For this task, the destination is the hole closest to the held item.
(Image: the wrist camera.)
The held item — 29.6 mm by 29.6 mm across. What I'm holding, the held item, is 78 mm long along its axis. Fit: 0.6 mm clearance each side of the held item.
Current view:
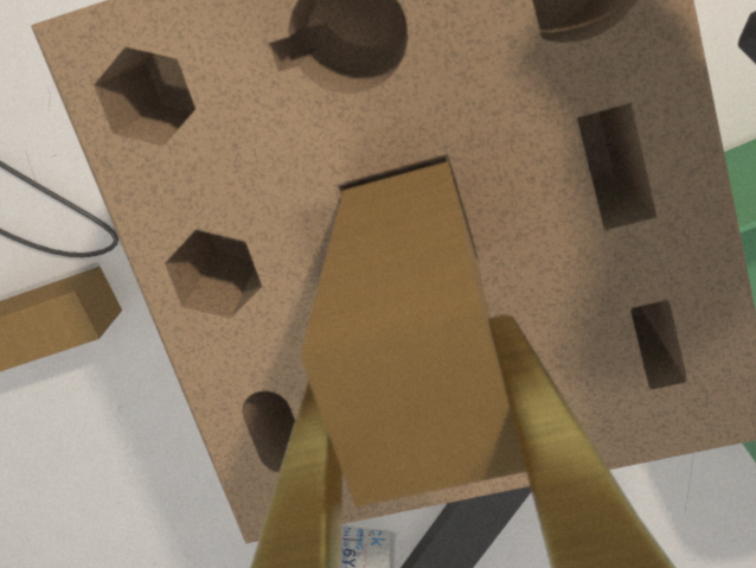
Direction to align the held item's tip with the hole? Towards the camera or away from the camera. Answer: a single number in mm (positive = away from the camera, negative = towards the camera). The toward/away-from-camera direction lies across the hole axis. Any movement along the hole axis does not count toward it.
0.2
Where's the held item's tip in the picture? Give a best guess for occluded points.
[410, 225]
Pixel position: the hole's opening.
[406, 223]
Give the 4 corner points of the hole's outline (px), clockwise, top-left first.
[337, 187], [445, 158], [475, 259], [370, 285]
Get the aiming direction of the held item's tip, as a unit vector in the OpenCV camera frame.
[0.07, -0.23, 0.97]
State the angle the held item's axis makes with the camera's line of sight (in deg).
23
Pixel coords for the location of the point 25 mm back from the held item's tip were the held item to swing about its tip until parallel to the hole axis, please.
[411, 266]
